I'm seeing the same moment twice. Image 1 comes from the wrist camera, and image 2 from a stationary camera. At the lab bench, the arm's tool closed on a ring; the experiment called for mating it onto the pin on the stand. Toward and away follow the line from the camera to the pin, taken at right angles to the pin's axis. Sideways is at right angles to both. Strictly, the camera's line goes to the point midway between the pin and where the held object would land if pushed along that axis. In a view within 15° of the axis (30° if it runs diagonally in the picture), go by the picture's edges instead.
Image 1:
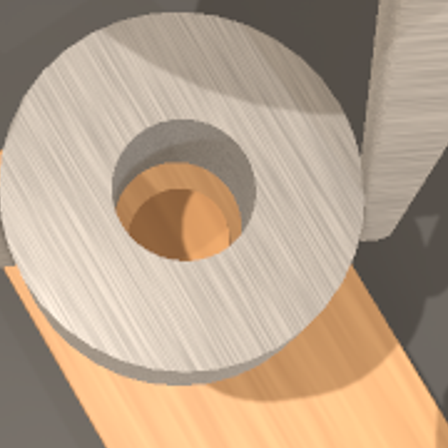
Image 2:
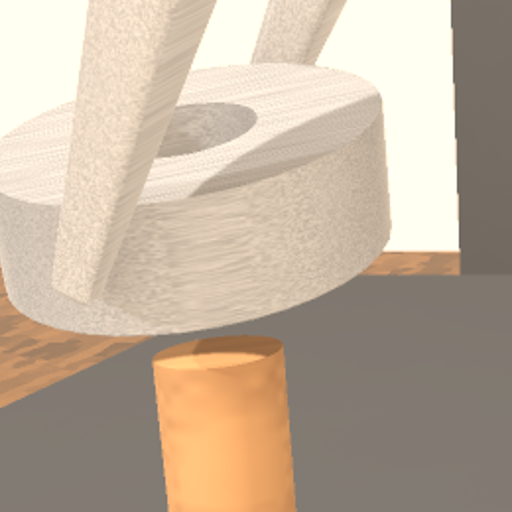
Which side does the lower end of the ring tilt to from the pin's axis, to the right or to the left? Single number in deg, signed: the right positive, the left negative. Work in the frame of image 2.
2
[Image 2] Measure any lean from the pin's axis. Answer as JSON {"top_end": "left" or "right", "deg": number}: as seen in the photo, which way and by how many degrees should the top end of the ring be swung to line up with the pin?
{"top_end": "right", "deg": 2}
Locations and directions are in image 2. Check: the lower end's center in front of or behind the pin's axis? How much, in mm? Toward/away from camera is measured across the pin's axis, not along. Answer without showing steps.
In front, 1.3 mm
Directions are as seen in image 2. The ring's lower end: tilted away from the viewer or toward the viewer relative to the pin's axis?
Away
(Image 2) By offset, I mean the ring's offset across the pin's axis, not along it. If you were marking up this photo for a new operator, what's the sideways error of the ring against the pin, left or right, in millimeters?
Left, 1.9 mm
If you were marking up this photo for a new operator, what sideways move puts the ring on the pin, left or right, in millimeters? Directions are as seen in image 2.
Right, 1.9 mm
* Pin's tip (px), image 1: [177, 239]
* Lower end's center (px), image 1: [177, 225]
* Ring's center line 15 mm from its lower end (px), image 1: [182, 197]
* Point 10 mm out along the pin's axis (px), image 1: [170, 226]
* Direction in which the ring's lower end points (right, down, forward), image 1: [-0.07, 0.06, 1.00]
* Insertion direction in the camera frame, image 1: [0.11, 0.02, 0.99]
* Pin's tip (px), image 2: [217, 351]
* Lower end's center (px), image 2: [195, 253]
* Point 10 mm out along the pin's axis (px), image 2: [211, 286]
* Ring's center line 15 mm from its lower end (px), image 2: [181, 154]
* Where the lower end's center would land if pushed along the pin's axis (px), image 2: [205, 355]
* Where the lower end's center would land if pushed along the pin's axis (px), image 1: [188, 245]
